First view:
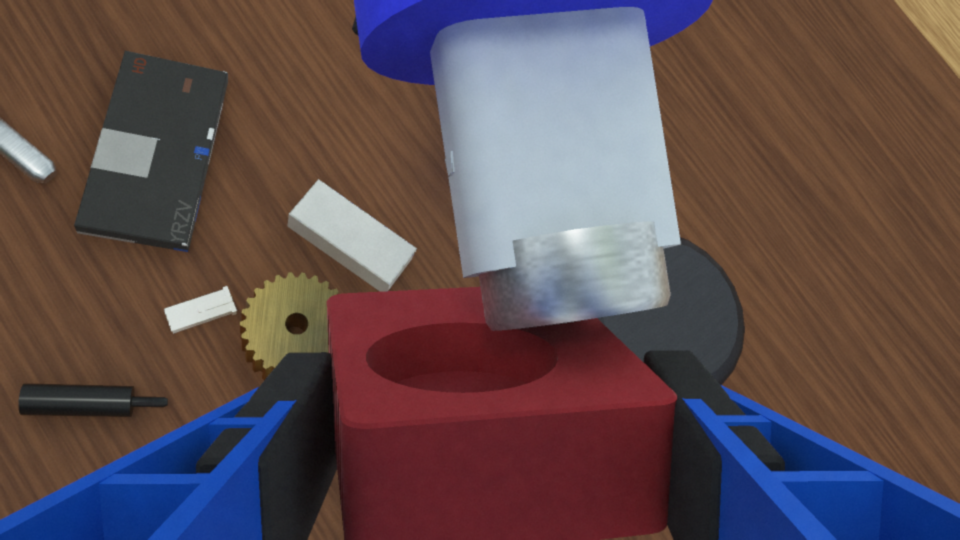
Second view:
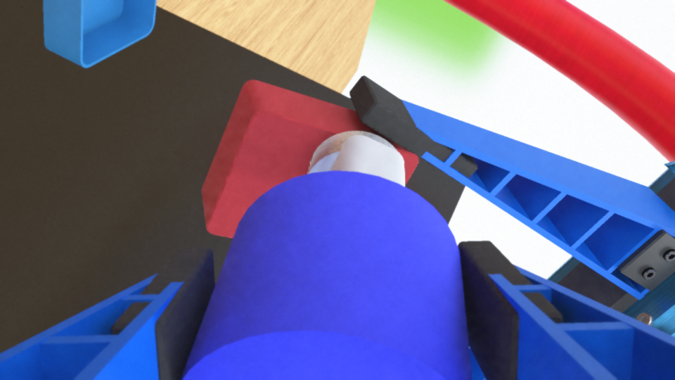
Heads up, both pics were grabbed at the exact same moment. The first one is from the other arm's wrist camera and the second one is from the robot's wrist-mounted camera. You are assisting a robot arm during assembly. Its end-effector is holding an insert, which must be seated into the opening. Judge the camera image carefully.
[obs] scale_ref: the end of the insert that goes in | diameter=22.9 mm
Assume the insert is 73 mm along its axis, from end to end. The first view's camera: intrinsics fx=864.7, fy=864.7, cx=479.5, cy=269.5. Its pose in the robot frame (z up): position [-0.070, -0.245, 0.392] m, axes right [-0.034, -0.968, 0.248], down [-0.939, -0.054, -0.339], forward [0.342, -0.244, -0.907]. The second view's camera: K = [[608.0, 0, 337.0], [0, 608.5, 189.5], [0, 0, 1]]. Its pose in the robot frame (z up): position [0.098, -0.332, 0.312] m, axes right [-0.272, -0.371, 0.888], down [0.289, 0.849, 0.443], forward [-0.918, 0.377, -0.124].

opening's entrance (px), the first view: (462, 353)
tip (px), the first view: (578, 317)
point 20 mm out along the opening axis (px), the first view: (463, 191)
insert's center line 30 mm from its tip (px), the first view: (542, 79)
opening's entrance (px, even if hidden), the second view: (327, 207)
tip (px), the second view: (357, 170)
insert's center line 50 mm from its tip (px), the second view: (337, 322)
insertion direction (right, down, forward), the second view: [-0.25, -0.58, 0.78]
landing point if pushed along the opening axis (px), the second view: (352, 162)
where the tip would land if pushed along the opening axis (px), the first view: (577, 347)
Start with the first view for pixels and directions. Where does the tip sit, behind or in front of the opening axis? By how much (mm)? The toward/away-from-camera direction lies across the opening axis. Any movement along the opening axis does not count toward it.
behind, 4 mm
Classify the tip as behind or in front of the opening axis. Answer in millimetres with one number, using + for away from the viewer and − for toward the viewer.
+4
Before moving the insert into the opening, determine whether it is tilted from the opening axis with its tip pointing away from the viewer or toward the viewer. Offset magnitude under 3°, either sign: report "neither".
toward
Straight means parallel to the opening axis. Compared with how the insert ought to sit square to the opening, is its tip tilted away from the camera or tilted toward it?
Toward it
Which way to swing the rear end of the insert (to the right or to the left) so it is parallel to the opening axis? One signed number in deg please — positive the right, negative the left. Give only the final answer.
+10
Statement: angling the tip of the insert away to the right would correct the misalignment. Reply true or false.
false
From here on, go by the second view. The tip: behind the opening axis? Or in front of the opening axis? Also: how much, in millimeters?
in front, 10 mm
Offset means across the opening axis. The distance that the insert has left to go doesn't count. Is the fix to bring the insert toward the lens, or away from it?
Away from the lens, 10 mm.
